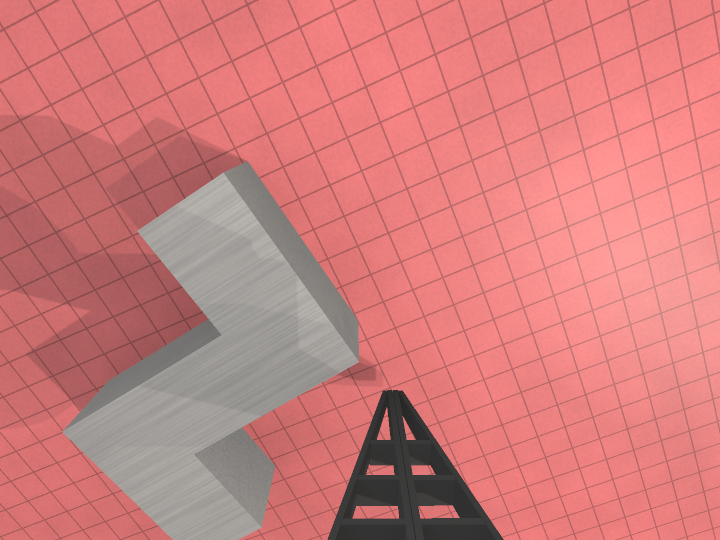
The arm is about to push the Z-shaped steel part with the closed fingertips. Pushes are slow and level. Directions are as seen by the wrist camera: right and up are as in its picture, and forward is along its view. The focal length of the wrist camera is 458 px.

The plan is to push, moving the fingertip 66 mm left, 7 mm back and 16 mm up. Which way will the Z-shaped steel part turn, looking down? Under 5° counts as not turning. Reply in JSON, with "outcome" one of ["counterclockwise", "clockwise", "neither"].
{"outcome": "counterclockwise"}

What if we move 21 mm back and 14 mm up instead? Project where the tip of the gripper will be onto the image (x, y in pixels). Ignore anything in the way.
[398, 366]

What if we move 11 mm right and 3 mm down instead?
[428, 407]

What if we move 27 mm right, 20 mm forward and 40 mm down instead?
[466, 496]
